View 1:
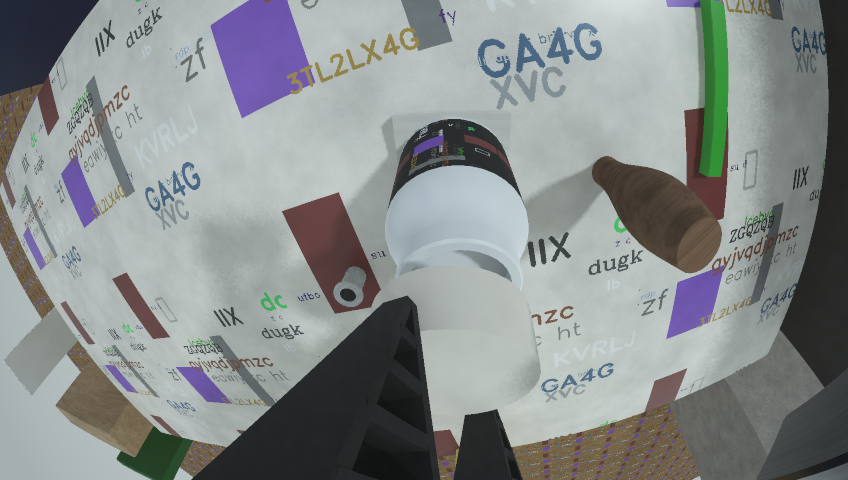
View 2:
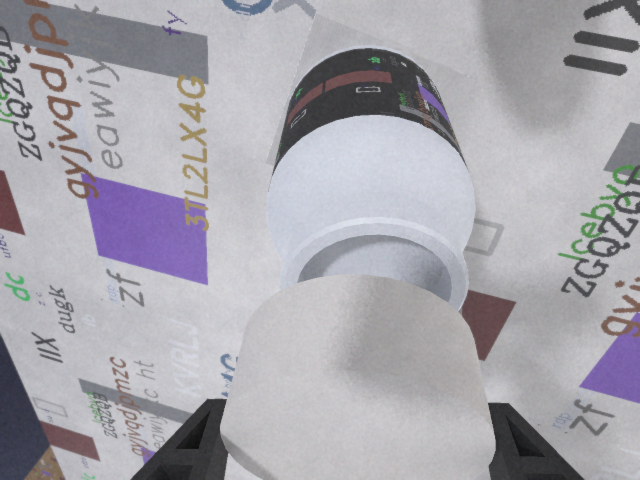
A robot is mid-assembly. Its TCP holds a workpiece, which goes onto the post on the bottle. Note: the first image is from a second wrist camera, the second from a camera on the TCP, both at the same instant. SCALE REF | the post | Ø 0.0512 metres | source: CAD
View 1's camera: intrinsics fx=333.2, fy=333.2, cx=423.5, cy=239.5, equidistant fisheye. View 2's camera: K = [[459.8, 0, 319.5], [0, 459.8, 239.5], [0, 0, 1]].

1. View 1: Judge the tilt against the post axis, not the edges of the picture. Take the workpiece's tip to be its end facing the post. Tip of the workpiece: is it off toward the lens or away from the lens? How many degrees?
Away from the lens, 1.9°

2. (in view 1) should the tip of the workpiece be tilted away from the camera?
no

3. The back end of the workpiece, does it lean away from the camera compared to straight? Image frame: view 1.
No

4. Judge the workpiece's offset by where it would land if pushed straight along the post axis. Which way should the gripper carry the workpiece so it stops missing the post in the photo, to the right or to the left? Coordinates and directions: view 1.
It should carry it to the right.

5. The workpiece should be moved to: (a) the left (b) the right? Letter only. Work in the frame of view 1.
b

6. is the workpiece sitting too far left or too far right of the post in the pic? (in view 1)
too far left

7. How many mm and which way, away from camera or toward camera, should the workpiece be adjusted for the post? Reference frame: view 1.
3.7 mm away from the camera.

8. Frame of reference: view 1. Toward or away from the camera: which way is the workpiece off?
Toward the camera

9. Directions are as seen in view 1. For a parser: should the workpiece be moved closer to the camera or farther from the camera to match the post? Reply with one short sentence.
It should be moved farther from the camera.
